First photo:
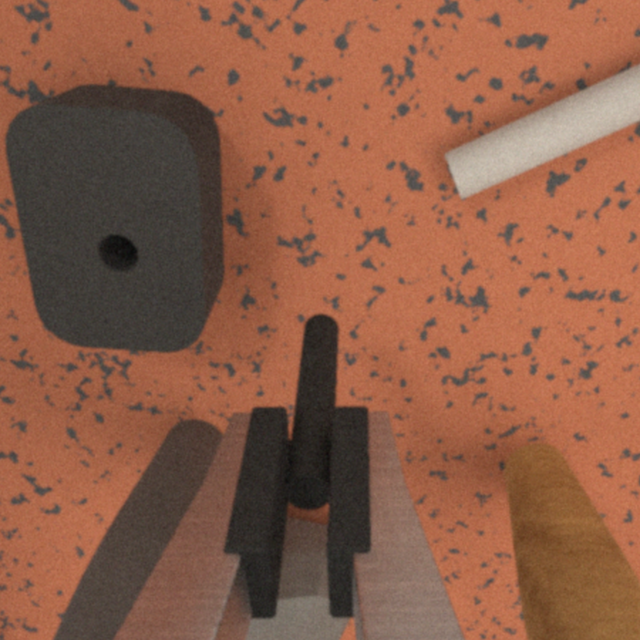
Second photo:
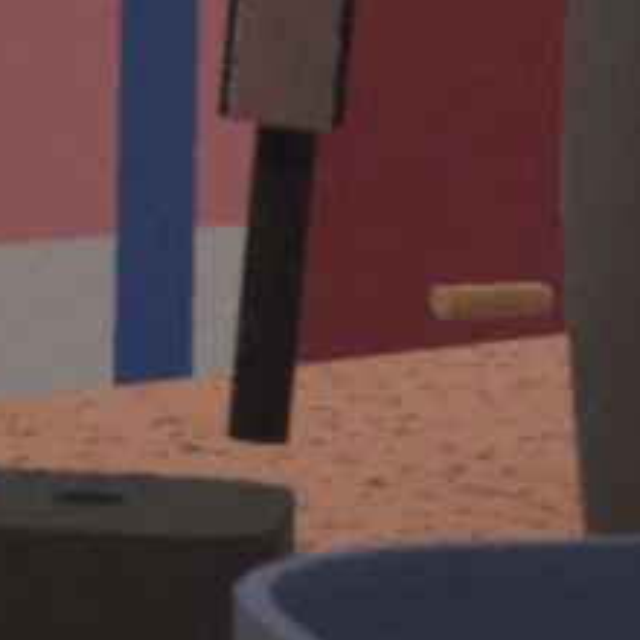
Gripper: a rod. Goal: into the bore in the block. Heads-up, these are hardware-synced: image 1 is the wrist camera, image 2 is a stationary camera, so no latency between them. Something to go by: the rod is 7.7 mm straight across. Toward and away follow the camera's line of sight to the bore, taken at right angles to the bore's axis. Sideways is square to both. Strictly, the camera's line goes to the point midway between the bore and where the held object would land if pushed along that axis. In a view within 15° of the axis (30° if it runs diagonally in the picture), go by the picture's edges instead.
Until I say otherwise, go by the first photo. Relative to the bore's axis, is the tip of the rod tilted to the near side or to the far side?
Near side

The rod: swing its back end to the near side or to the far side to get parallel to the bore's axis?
Near side

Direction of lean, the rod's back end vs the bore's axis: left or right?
Right

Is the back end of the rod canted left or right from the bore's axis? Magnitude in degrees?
1.9° right

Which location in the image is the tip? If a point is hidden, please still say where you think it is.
(321, 329)

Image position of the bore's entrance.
(118, 253)

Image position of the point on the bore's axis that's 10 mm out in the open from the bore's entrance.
(103, 271)

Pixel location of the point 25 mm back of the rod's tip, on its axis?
(316, 394)

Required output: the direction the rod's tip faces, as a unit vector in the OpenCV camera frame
[-0.01, -0.60, 0.80]

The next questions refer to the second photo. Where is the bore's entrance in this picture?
(89, 498)

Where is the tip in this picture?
(257, 439)

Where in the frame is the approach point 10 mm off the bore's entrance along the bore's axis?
(91, 409)

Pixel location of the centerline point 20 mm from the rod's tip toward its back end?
(273, 276)

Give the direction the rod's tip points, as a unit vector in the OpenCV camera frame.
[-0.09, 1.00, 0.02]

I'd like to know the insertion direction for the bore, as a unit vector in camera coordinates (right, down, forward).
[-0.02, 1.00, 0.01]

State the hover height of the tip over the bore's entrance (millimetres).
0.4

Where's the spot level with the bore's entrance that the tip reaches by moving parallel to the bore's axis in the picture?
(257, 442)

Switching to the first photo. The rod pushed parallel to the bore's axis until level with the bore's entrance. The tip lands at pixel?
(321, 328)
